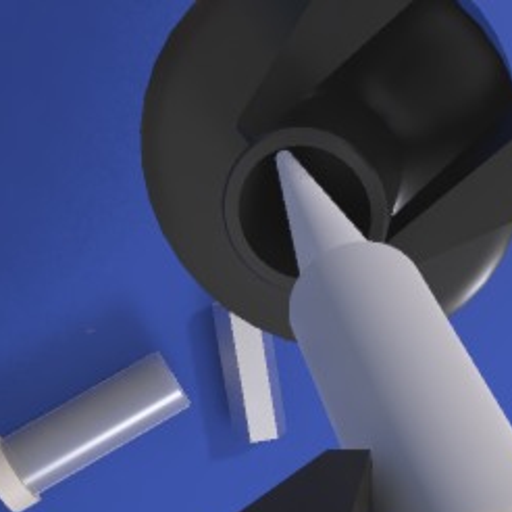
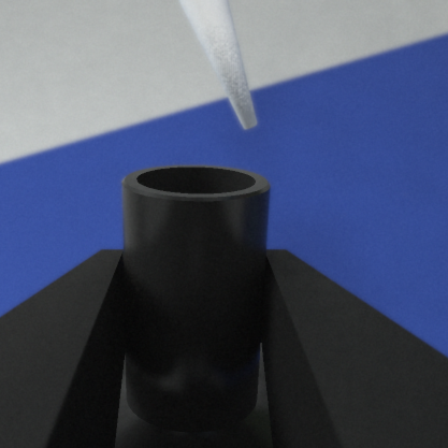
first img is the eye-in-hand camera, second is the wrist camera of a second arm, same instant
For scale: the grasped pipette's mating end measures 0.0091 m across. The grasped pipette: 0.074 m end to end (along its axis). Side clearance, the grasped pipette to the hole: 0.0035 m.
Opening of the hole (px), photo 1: [304, 214]
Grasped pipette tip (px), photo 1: [283, 158]
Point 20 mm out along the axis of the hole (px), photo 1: [281, 252]
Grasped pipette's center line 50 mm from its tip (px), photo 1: [406, 402]
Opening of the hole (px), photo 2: [196, 179]
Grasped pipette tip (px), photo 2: [250, 126]
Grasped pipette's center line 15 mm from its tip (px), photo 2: [206, 6]
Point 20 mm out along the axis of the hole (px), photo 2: [199, 20]
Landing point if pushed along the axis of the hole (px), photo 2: [247, 187]
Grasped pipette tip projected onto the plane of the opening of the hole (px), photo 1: [293, 147]

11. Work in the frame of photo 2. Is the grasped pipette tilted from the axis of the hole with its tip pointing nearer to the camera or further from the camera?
Further

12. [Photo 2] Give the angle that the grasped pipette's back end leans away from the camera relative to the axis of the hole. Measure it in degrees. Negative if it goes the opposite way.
-7

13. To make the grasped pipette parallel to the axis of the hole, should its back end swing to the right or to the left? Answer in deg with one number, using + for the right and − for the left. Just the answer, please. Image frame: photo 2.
23

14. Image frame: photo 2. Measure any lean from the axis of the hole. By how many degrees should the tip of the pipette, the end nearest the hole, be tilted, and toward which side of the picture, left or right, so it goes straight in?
23° to the left

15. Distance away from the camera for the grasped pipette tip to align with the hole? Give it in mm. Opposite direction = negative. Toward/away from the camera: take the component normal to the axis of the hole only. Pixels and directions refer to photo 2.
3.9

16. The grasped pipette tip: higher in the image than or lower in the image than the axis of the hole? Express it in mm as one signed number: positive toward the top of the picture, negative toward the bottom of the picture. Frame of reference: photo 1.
7.8

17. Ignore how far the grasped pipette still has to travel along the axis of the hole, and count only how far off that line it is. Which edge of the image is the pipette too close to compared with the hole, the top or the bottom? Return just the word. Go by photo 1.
top

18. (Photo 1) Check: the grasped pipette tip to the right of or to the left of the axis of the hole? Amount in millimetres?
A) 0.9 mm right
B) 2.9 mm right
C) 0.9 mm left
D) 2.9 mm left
C

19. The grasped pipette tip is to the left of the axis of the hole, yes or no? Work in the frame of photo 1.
Yes
